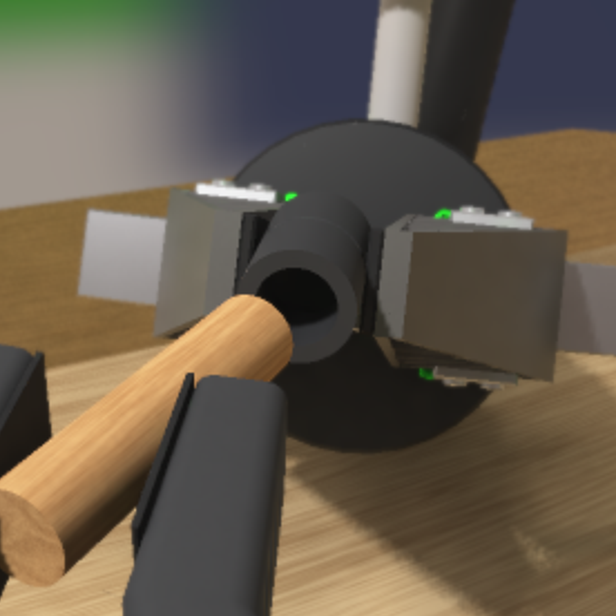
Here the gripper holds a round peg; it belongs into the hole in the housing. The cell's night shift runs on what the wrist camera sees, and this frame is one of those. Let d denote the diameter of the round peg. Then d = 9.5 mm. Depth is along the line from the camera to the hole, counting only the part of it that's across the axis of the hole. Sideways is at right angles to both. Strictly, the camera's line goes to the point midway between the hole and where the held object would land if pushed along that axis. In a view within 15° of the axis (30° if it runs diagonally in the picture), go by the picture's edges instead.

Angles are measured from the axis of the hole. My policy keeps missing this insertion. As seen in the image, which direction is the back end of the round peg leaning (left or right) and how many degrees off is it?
Left, 16 degrees

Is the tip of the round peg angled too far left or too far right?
Too far right

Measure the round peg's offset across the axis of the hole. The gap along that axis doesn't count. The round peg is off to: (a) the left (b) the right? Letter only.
a

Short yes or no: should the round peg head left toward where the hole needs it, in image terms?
No

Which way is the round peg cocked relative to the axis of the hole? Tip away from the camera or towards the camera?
Towards

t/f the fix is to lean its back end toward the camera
true

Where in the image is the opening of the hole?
(296, 307)

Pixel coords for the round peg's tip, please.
(253, 335)

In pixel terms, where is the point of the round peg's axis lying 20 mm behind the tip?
(156, 419)

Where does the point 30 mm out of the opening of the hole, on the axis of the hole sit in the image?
(252, 427)

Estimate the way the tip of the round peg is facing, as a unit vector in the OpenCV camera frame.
[0.35, -0.26, 0.90]

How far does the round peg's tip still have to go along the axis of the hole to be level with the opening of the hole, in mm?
9.3 mm

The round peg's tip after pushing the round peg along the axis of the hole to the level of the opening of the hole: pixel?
(267, 303)

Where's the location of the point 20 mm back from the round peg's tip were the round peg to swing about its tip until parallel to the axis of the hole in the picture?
(217, 419)
